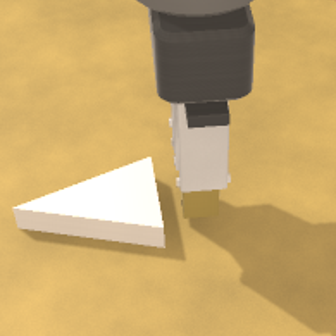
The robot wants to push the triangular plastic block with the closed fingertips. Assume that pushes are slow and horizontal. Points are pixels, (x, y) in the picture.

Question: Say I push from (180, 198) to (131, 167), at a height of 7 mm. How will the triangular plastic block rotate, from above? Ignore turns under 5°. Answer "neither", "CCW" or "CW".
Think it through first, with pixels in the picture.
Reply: In the picture, it goes mostly left.
The center of mass is at (110, 206).
The push's line passes above the center of mass.
Pushing left, above the center of mass, turns it counterclockwise.
Answer: CCW
